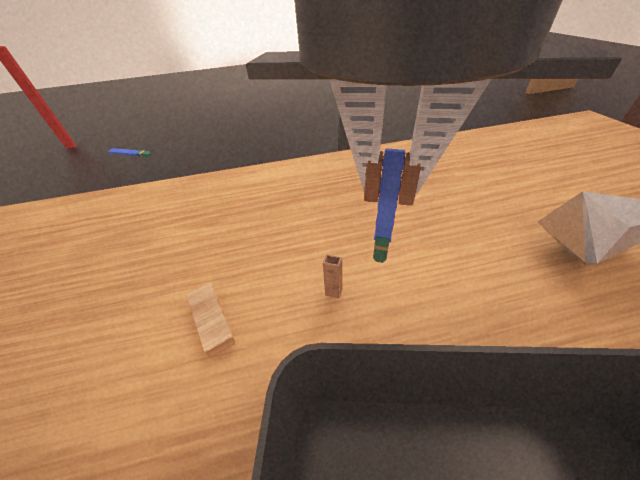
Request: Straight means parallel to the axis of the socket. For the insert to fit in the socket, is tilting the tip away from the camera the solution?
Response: Yes
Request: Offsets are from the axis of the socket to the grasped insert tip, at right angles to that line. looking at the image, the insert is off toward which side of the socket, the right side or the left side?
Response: the right side
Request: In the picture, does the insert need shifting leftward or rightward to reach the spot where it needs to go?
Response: It needs shifting leftward.
